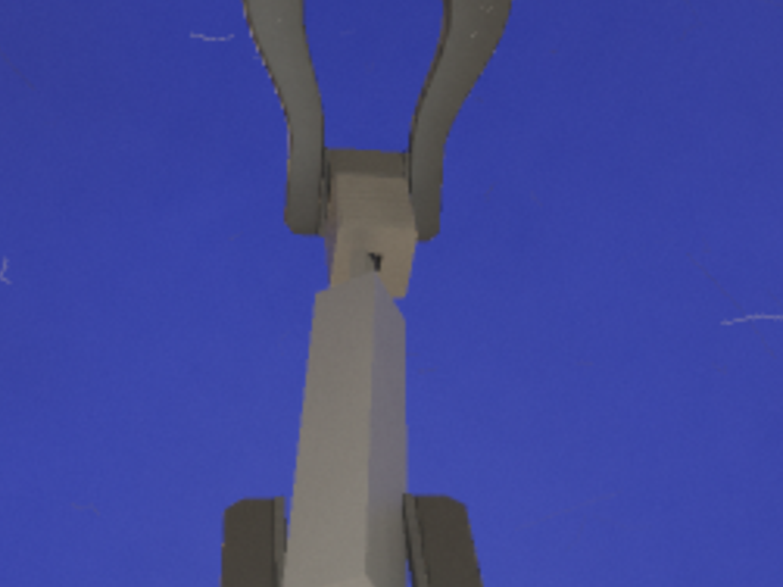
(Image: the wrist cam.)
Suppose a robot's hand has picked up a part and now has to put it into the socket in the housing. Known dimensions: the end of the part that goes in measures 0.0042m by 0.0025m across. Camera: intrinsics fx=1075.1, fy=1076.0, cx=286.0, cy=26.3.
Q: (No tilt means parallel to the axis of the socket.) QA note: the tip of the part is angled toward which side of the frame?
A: Right
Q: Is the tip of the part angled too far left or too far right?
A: Too far right
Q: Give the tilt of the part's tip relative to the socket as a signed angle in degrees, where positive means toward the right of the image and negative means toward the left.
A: +6°
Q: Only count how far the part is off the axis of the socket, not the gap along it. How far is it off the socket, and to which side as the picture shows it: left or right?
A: 1.5 mm to the left
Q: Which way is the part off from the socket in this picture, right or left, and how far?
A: Left, 1.5 mm
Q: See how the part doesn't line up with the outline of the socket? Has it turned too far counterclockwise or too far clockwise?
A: counterclockwise
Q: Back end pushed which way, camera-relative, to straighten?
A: Away from the camera.
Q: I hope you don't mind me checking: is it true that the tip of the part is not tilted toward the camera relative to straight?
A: Yes
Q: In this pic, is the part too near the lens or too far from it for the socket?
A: Too near
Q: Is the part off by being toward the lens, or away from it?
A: Toward the lens, 2.7 mm.
